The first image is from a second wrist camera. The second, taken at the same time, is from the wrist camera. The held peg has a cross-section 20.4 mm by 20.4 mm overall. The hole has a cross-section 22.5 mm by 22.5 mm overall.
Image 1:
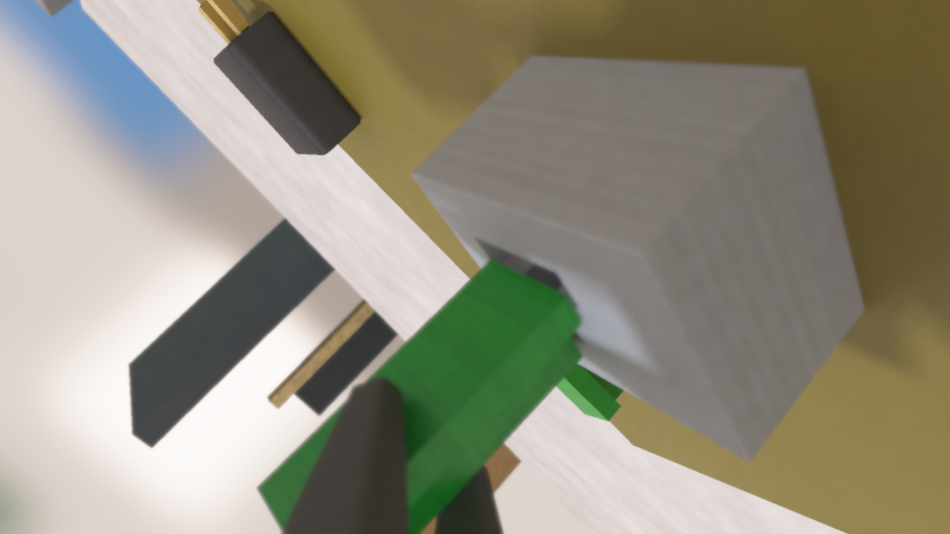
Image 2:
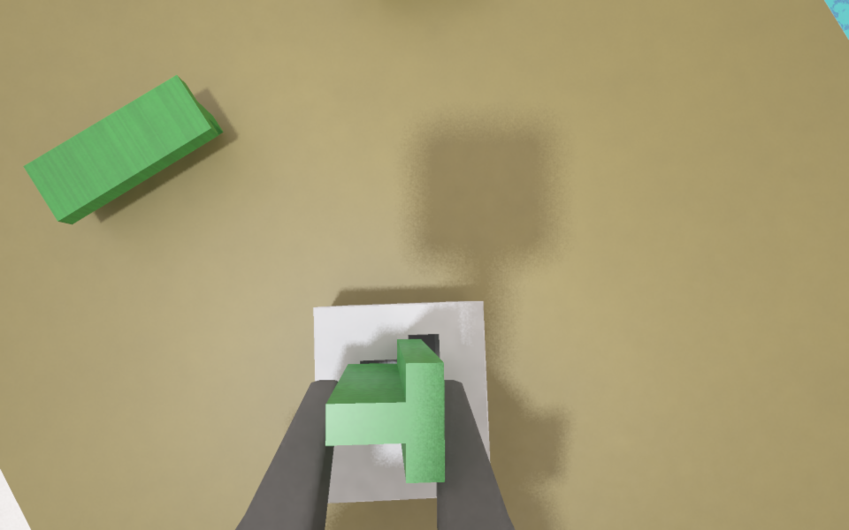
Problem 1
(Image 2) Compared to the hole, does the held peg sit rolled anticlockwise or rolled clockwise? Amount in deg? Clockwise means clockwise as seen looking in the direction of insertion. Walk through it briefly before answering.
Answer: Across its tip, its midline runs from (347, 376) to (420, 375)
Matched to the hole, that would run from (347, 377) to (420, 374)
So it's rolled about 2° clockwise
=> 2° clockwise

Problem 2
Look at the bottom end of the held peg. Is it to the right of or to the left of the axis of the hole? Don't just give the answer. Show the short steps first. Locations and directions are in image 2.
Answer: Tip at (384, 376), hole at (400, 375)
Gap along the axis ≈ 0.6 mm
Pushed straight in, it lands at (384, 375)
Its miss has a component of 16.0 px to the left
Scale that way ≈ 3.56 px/mm
Offset = 16.0 / 3.56 = 4.5 mm
=> left

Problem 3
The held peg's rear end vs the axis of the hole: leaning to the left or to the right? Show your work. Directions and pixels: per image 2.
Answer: Tip at (384, 376)
50 mm back along its center line: (385, 417)
If it were straight, that would be at (372, 417)
The difference has a component of 13.5 px to the right
At about 5.56 px/mm, that's 13.5 / 5.56 = 2.4 mm
Its rear end leans asin(2.4 / 50) = 3° that way, so its tip points to the left
=> right
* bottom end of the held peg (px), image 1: (549, 314)
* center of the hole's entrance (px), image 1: (541, 296)
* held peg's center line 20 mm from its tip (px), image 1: (470, 396)
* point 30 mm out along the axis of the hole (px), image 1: (421, 428)
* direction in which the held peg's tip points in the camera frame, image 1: [0.69, -0.67, 0.26]
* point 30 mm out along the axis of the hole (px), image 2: (398, 395)
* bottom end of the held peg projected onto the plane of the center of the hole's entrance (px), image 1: (551, 312)

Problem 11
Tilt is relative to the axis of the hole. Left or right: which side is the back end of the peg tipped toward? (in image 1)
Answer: Left

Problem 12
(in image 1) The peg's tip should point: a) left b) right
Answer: a

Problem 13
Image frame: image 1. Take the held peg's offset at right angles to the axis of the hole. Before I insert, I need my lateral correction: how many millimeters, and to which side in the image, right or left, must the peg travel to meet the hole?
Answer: 3.2 mm, left

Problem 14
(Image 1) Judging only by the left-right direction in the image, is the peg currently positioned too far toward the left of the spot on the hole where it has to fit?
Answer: No
